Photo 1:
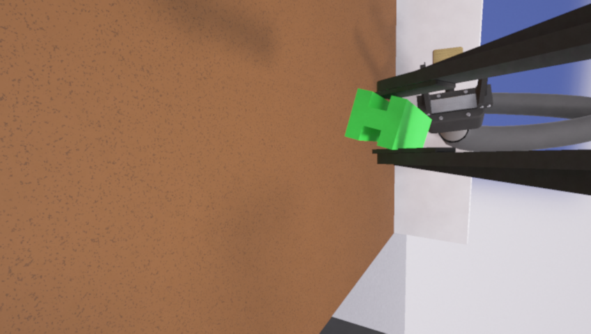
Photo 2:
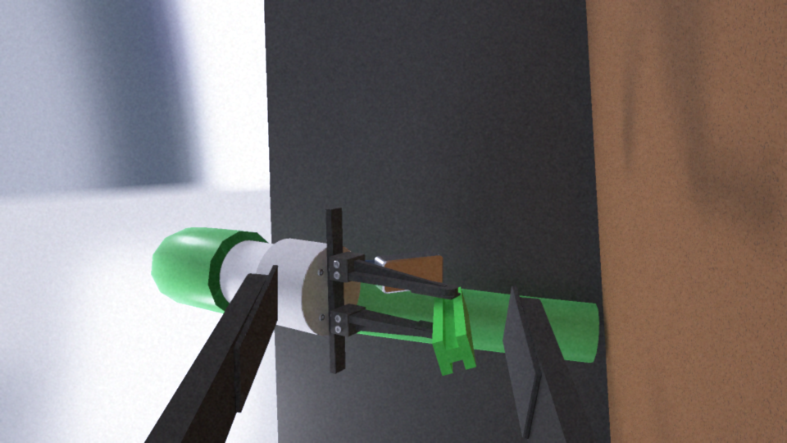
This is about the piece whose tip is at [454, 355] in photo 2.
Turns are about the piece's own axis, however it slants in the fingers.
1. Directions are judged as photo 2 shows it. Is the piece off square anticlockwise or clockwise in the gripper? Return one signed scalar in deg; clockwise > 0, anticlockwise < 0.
-17

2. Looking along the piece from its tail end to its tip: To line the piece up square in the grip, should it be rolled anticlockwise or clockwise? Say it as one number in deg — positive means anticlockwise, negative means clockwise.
17

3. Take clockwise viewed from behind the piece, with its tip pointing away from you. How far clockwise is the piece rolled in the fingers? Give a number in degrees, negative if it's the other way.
17

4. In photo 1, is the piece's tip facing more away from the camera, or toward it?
away
